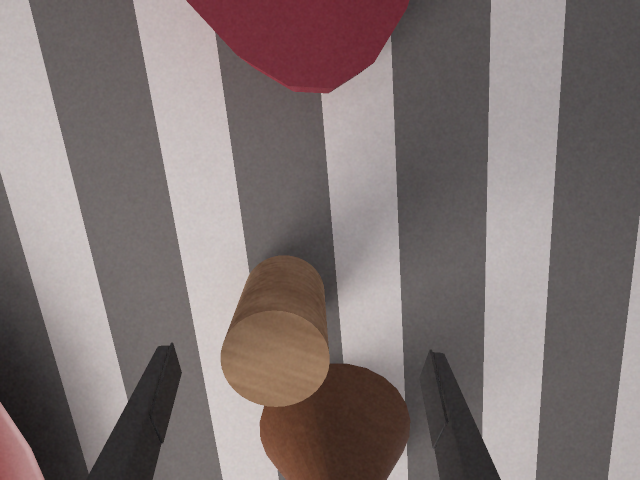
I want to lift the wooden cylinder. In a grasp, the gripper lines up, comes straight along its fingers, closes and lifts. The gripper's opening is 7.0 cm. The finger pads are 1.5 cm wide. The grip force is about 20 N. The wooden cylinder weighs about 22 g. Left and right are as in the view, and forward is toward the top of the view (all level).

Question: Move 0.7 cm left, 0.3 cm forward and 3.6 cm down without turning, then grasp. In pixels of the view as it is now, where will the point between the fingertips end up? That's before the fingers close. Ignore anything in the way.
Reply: [283, 299]

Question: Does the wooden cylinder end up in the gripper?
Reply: Yes
